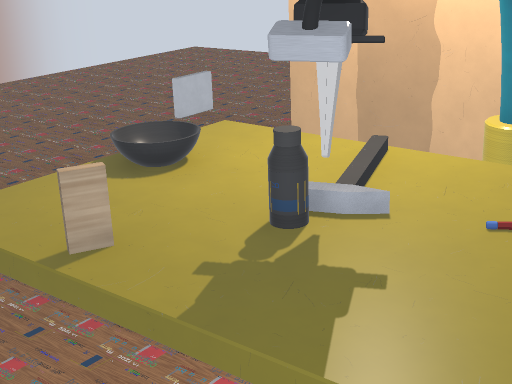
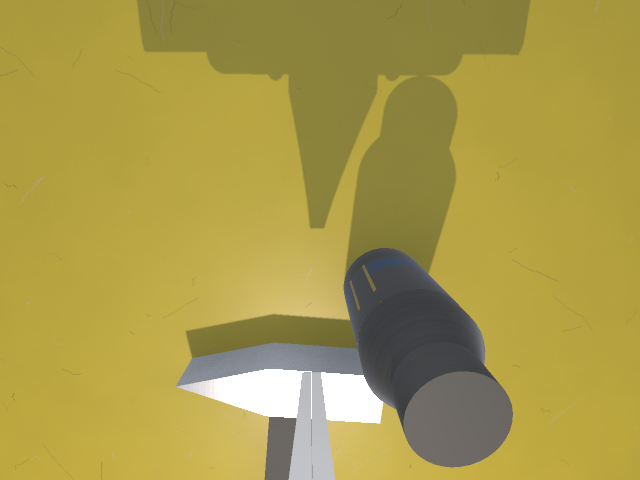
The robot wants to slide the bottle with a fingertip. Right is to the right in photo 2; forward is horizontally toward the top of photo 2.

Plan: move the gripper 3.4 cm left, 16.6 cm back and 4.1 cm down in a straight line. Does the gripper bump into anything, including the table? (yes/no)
no
